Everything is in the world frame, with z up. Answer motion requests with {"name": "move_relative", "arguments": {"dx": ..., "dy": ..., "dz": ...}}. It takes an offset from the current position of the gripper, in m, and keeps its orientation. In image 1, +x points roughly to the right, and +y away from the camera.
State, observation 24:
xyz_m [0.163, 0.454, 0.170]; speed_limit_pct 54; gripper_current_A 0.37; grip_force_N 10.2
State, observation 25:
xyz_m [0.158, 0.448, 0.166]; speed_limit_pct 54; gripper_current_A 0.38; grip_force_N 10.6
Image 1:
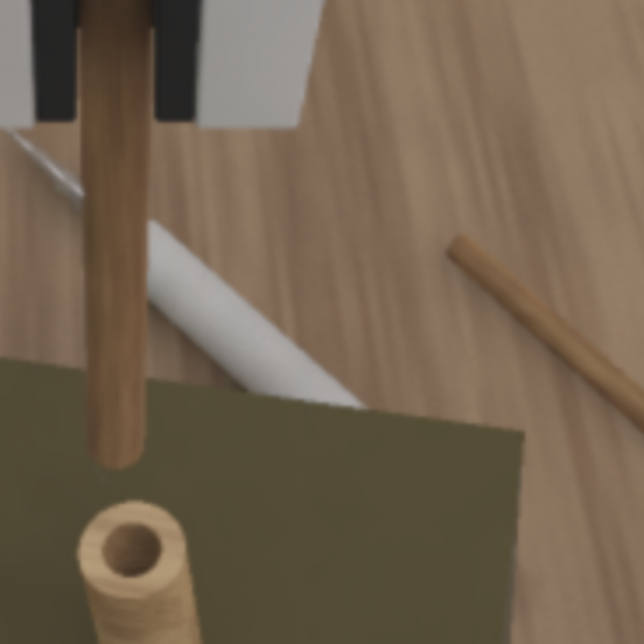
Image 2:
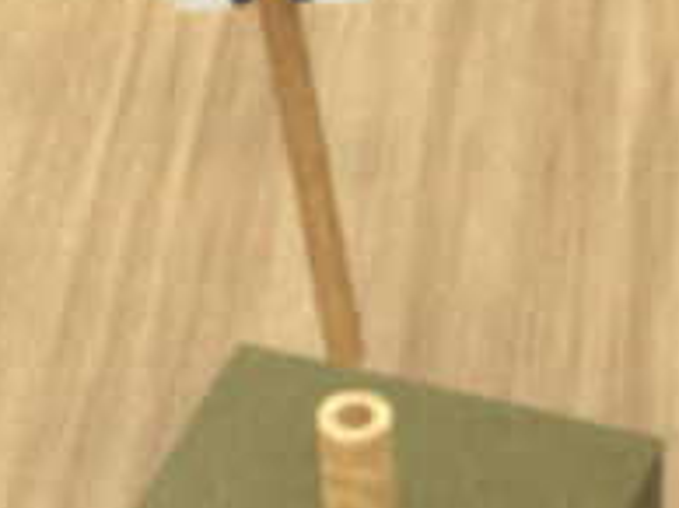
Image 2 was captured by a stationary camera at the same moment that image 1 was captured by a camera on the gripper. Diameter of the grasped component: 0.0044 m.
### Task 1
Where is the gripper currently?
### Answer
[0.158, 0.448, 0.166]
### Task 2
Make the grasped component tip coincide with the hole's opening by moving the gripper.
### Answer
{"name": "move_relative", "arguments": {"dx": 0.000, "dy": -0.003, "dz": -0.011}}
